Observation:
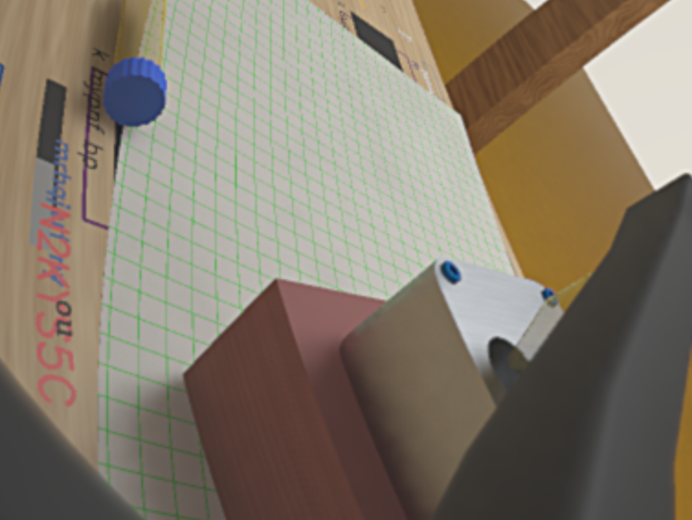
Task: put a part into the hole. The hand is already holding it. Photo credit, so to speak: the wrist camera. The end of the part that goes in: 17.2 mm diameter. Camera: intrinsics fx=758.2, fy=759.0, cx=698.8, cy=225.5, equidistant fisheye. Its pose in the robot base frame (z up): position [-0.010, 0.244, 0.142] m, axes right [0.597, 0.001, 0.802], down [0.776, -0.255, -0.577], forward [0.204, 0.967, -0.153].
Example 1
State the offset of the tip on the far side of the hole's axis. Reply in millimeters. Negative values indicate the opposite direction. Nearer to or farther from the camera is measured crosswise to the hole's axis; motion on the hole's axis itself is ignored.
0.6
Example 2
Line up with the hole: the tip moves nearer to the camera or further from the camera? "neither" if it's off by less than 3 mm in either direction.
neither
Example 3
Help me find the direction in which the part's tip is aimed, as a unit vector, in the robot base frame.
[-0.07, 0.09, -0.99]
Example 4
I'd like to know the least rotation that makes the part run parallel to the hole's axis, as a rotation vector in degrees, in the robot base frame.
[-5, -4, 0]
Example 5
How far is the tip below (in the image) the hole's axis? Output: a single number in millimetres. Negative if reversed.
-1.2
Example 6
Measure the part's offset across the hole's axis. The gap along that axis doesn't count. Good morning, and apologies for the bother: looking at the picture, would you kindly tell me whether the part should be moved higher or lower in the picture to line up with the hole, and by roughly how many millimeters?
Lower, by 1.2 mm
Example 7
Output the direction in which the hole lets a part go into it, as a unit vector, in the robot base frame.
[0.00, 0.00, -1.00]
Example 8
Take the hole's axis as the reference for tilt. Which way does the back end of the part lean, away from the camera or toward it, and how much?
Toward the camera, 4 degrees.
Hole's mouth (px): [515, 370]
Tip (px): [514, 364]
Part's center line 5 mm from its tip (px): [531, 354]
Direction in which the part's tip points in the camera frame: [-0.84, 0.50, 0.22]
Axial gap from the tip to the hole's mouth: 0.4 mm
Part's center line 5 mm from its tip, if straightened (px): [530, 352]
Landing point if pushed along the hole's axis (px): [512, 365]
